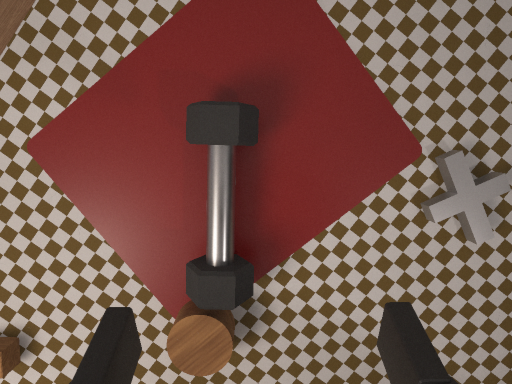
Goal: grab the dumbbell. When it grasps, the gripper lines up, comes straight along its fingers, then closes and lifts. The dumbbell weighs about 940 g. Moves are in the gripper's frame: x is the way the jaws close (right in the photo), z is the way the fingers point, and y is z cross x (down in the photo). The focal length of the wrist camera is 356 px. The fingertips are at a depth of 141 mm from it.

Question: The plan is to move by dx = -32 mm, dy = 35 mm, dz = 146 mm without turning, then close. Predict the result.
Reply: It slips out of the fingers as they lift.

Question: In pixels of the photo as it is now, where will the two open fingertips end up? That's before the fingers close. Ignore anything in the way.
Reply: (157, 213) and (276, 211)

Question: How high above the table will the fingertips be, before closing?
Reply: 40 mm
